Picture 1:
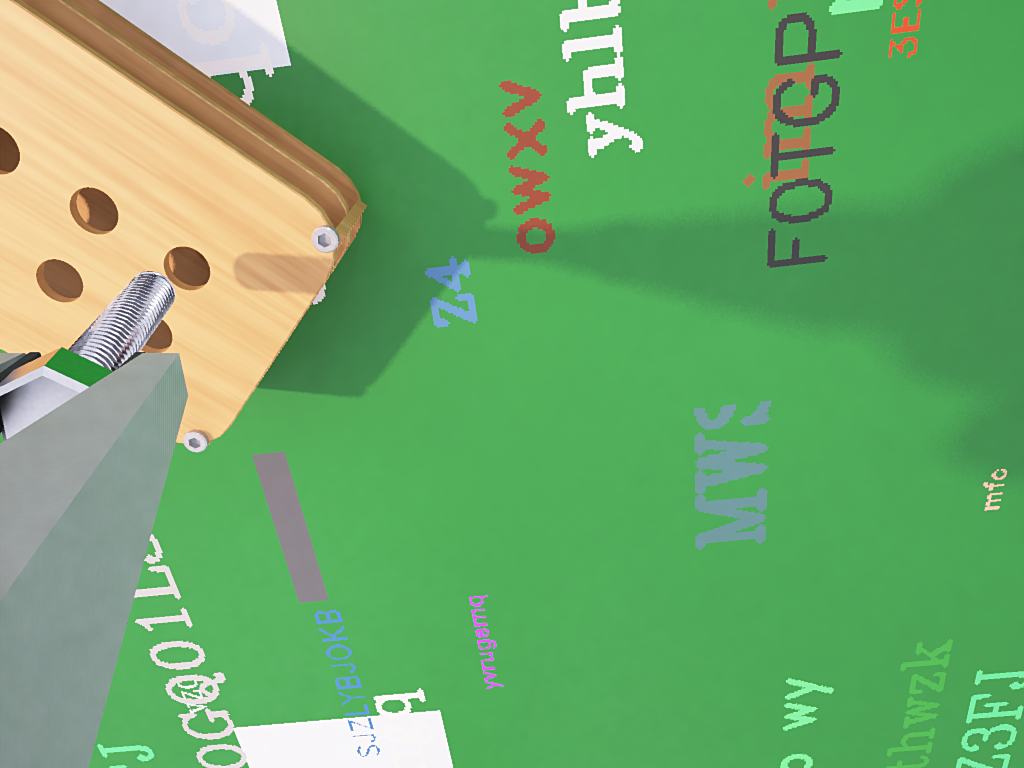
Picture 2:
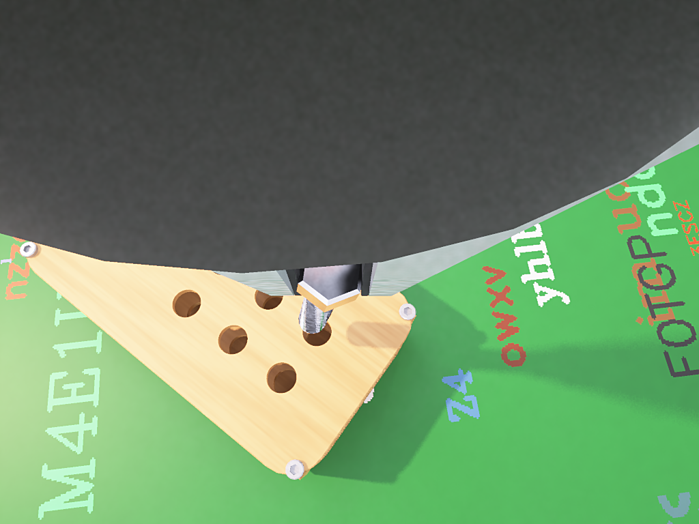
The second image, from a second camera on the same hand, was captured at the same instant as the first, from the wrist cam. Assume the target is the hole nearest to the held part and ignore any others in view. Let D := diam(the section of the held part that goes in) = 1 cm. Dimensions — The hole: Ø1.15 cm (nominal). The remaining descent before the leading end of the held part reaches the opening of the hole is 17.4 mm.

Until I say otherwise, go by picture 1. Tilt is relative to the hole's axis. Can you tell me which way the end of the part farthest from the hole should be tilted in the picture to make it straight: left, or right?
Left
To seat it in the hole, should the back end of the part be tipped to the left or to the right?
left
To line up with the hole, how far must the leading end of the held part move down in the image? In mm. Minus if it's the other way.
0
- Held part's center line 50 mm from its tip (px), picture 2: x=327, y=280
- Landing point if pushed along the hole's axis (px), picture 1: x=183, y=267
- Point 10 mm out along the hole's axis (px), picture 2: x=315, y=326
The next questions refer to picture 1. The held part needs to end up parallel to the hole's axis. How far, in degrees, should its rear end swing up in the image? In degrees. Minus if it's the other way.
0
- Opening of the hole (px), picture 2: x=316, y=331
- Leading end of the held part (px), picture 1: x=153, y=290
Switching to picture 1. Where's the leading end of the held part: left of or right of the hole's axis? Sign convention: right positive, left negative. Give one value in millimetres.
-1
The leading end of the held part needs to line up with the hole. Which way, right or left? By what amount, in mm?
Right, 1 mm
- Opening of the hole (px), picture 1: x=187, y=268
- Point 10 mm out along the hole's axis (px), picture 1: x=170, y=281
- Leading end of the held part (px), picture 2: x=312, y=320
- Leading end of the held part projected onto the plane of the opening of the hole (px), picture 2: x=314, y=330
